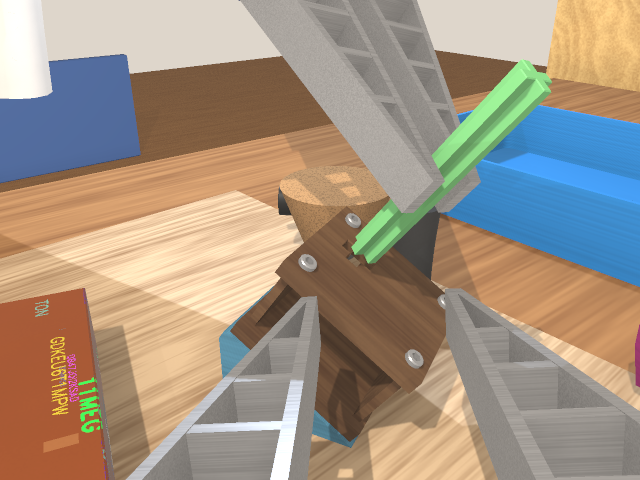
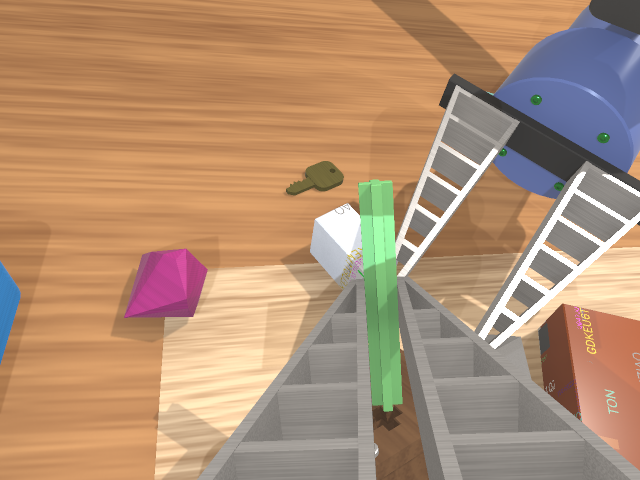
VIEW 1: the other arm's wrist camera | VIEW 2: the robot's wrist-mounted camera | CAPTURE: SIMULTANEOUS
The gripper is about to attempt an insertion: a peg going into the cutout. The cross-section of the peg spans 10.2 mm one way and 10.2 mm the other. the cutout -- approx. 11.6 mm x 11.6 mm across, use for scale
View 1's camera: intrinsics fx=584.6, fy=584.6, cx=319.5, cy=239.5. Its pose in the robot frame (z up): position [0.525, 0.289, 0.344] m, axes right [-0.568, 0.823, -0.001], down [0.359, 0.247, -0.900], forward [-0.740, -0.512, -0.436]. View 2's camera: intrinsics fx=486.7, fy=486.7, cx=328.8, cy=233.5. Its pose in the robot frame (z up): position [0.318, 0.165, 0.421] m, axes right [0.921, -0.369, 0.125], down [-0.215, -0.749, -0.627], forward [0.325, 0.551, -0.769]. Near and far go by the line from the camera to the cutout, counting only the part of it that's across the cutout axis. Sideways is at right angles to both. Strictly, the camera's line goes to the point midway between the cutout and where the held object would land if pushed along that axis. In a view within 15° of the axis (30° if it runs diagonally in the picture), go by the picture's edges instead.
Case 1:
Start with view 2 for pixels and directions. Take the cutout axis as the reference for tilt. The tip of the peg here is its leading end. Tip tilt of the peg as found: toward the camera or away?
As found, the tip is tilted 6.1° toward the camera.
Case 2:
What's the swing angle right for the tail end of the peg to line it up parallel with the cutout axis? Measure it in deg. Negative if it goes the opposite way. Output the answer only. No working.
-5.9
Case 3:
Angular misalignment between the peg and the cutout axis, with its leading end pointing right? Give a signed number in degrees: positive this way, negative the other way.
-5.9
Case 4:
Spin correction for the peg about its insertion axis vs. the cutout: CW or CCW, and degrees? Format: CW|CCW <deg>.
CCW 30.5
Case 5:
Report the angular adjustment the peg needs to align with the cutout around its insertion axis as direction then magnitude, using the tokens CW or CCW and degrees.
CCW 30.5
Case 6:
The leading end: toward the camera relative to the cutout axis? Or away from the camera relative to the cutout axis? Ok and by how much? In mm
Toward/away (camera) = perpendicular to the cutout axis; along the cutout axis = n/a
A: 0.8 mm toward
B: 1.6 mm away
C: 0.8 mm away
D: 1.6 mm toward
B
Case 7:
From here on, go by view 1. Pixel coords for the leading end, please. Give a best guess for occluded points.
(364, 250)
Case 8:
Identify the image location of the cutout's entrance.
(359, 254)
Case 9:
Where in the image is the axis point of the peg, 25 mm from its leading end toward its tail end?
(409, 204)
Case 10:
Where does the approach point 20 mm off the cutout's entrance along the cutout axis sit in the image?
(394, 214)
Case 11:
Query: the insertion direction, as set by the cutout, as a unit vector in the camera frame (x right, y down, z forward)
[-0.51, 0.64, 0.58]
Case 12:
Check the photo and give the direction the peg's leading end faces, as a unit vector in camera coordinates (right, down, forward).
[-0.47, 0.55, 0.69]
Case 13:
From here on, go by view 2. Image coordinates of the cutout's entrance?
(384, 417)
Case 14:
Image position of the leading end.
(387, 402)
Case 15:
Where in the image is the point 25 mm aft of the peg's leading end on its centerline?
(383, 336)
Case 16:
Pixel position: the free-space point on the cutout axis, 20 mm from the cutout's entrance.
(375, 369)
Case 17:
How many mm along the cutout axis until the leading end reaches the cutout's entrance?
4.5 mm
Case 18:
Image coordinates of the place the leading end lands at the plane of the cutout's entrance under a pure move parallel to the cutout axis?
(388, 413)
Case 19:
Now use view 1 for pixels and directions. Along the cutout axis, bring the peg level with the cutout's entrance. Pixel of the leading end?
(357, 258)
